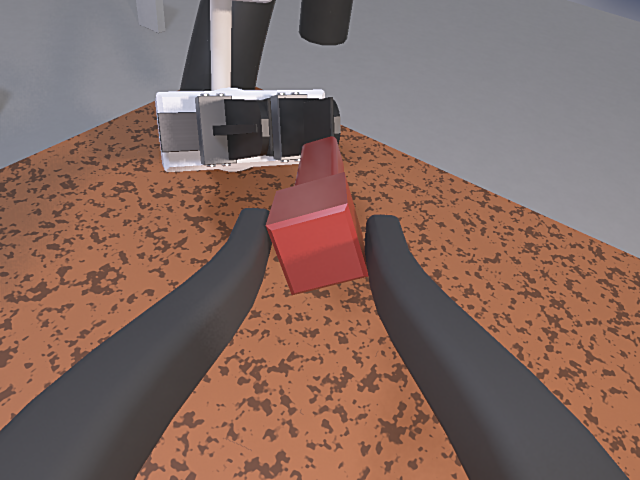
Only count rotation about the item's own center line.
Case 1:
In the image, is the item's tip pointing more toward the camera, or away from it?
away
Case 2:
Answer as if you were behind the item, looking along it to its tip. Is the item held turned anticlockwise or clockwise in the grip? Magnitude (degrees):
anticlockwise, 19°
